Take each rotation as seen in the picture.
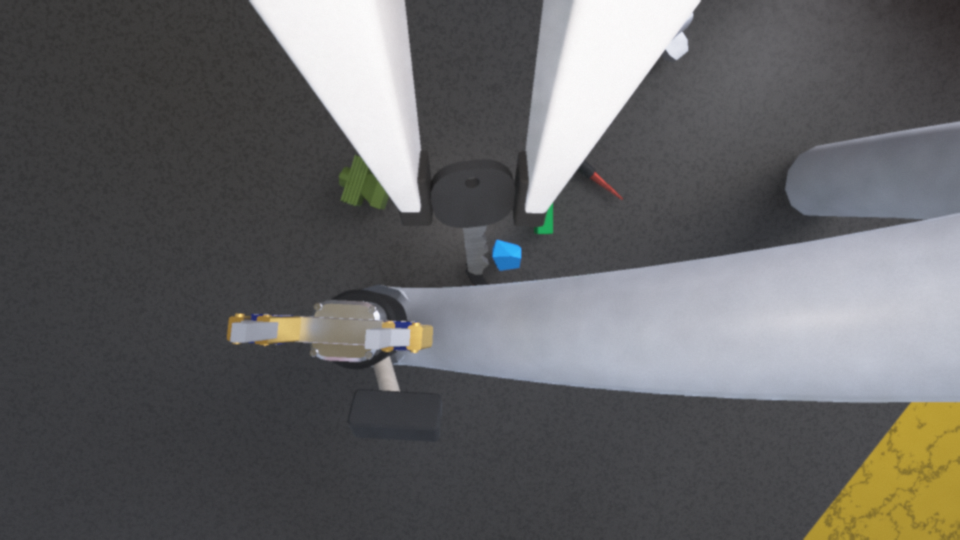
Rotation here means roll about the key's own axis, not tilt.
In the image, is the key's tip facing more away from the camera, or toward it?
Away
